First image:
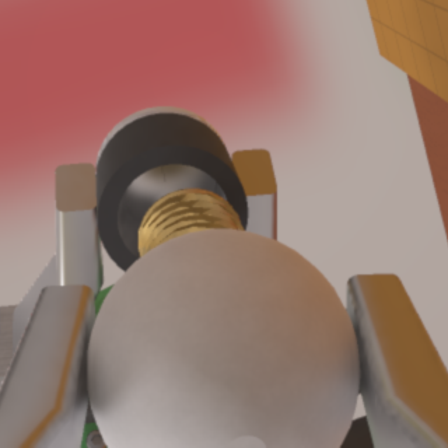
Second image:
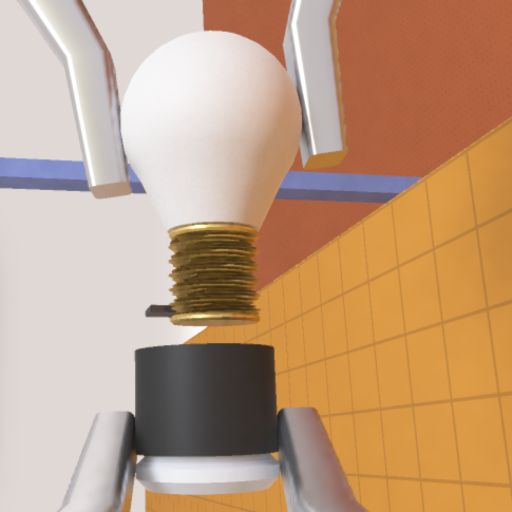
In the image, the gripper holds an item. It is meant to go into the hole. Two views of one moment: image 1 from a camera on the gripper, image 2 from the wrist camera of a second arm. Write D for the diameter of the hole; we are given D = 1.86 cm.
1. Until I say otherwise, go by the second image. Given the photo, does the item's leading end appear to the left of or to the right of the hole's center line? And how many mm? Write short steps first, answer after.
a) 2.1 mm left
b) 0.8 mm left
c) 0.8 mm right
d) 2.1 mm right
Leading end at x=215, y=323, hole at x=204, y=349
Gap along the axis ≈ 4.6 mm
Pushed straight in, it lands at x=216, y=348
Its miss has a component of 11.8 px to the right
Scale that way ≈ 5.55 px/mm
Offset = 11.8 / 5.55 = 2.1 mm
Final answer: d

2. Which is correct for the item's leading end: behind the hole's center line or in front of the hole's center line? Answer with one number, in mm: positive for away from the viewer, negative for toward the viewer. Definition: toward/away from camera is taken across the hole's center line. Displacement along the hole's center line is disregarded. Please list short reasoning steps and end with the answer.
The second image: leading end at x=215, y=323, hole at x=204, y=349
The first image: leading end at x=189, y=233, hole at x=173, y=217
Let g be the gap along the axis, d the offset away from the second image's camera, and s the offset to the right in the second image
s ≈ 2.1 mm
In the second image it looks 4.7 mm out along the axis: 1.0 g - 0.08 d = 4.7
In the first image it looks 3.1 mm out along the axis: 0.4 g - 0.9 d + 0.15 s = 3.1
Solving: g = 4.6 mm, d = -1.0 mm
Final answer: -1.0

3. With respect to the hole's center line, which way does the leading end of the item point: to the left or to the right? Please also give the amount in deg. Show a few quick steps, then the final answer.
Leading end at x=215, y=323
50 mm back along its center line: x=209, y=62
If it were straight, that would be at x=207, y=67
The difference has a component of 2.0 px to the right
At about 5.18 px/mm, that's 2.0 / 5.18 = 0.4 mm
Its tail end leans asin(0.4 / 50) = 0° that way
Final answer: 0°

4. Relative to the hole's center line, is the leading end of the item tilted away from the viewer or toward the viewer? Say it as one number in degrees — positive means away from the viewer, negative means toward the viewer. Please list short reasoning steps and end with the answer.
Leading end at x=215, y=323
50 mm back along its center line: x=209, y=62
If it were straight, that would be at x=207, y=67
The difference has a component of 4.5 px toward the viewer
At about 2.36 px/mm, that's 4.5 / 2.36 = 1.9 mm
Its tail end leans asin(1.9 / 50) = 2° that way, so its leading end points away from the viewer
Final answer: +2
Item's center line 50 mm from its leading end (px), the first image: x=238, y=429
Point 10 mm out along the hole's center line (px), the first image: x=179, y=242
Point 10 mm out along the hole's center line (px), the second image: x=202, y=294
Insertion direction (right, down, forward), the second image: [0.02, 0.98, -0.20]
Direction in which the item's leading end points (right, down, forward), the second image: [0.02, 0.99, -0.17]
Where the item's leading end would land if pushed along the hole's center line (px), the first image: x=186, y=222

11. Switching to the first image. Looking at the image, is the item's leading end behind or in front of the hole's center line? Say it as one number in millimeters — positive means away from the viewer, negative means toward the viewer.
+1.4

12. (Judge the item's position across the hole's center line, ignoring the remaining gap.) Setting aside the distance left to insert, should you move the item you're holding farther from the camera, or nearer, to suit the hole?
Nearer

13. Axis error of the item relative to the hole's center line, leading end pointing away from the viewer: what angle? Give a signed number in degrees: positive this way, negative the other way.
-2

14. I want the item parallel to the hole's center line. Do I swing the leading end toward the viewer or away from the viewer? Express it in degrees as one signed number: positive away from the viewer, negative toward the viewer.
+2
